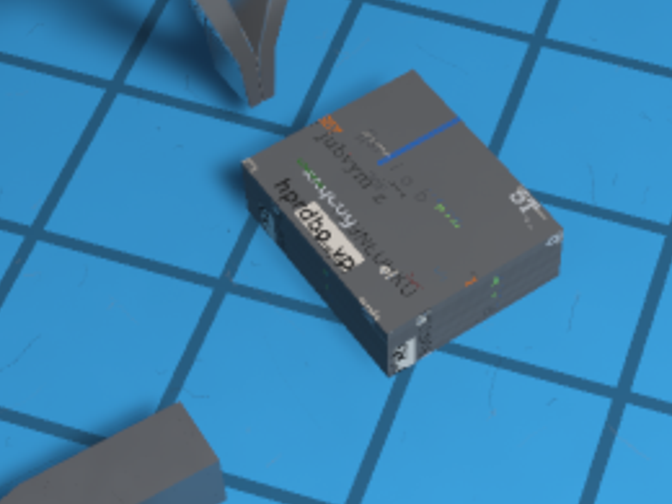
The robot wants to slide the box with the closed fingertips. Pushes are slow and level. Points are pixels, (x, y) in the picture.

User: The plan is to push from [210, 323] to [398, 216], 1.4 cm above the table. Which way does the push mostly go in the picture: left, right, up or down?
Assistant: right

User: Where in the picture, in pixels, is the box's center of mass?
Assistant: [401, 219]

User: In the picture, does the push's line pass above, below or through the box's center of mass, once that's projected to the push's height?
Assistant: Through it

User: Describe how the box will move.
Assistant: It slides along with almost no turn.
